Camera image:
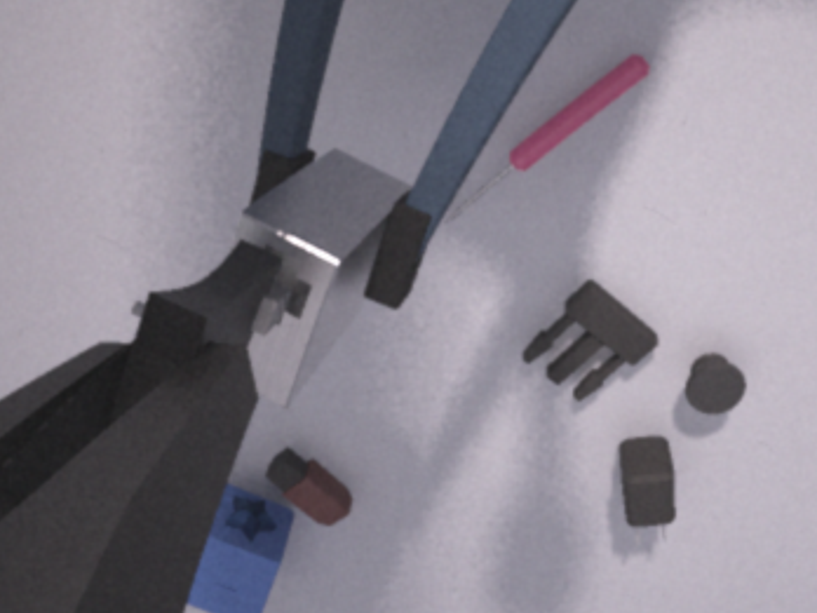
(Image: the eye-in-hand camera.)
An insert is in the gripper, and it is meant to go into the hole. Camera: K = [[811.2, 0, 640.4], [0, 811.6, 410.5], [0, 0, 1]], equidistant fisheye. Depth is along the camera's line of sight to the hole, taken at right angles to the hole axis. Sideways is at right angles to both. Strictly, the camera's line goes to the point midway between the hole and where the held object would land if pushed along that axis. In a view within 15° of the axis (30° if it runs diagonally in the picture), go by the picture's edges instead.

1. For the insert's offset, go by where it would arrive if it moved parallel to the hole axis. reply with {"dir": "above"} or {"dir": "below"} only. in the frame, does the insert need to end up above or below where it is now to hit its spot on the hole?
{"dir": "below"}
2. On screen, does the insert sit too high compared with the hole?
Yes
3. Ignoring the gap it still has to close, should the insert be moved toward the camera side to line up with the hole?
Yes
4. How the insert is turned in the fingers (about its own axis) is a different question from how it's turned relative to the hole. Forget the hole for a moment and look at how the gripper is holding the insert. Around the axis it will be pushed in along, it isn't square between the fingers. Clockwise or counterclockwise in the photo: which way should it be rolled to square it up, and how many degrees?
counterclockwise, 27 degrees
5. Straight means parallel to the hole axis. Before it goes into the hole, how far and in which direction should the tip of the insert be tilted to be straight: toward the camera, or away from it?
18° toward the camera
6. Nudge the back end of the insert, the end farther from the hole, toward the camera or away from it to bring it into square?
Away from it
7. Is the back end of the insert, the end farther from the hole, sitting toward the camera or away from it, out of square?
Toward the camera
